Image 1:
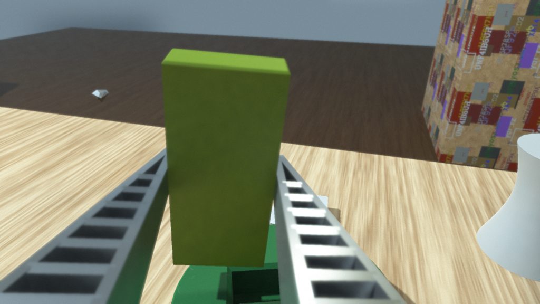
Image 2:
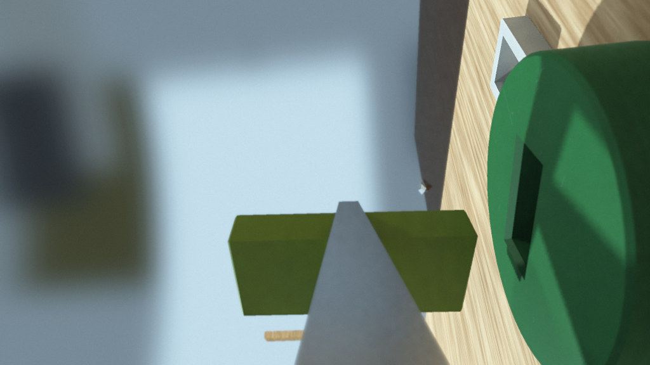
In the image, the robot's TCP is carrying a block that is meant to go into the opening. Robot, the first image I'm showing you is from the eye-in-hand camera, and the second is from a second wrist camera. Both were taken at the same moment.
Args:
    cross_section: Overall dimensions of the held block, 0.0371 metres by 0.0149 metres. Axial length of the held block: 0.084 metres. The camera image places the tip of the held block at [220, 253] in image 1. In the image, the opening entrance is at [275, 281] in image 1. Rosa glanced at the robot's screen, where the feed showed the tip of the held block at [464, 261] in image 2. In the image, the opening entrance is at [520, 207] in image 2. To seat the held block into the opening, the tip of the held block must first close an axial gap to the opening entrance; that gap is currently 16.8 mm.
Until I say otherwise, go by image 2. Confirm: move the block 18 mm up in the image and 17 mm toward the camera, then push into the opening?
Not yet. Swing the block's rear end 2° down in the image and 6° away from the camera, pivoting on its leading end. Then make that move, and guide it straight in.
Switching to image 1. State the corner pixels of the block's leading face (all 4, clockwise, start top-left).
[180, 240], [260, 243], [261, 267], [175, 264]
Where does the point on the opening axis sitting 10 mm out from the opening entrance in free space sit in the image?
[276, 264]
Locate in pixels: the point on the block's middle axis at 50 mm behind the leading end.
[224, 155]
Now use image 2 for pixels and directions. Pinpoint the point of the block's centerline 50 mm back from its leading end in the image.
[330, 264]
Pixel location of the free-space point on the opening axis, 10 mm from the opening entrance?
[489, 210]
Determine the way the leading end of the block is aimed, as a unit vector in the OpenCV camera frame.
[1.00, -0.02, -0.02]
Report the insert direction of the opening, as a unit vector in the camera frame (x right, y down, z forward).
[0.99, -0.08, -0.12]
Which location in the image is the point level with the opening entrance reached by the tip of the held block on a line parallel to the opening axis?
[511, 259]
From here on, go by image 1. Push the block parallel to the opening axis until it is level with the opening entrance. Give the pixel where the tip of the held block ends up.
[222, 281]
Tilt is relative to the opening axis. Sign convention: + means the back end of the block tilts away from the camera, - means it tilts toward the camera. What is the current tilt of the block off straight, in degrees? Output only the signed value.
-4
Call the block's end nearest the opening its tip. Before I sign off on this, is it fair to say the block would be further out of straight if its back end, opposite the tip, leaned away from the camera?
No
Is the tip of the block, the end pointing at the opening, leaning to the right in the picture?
No
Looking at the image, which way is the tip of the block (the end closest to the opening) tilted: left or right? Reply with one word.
left
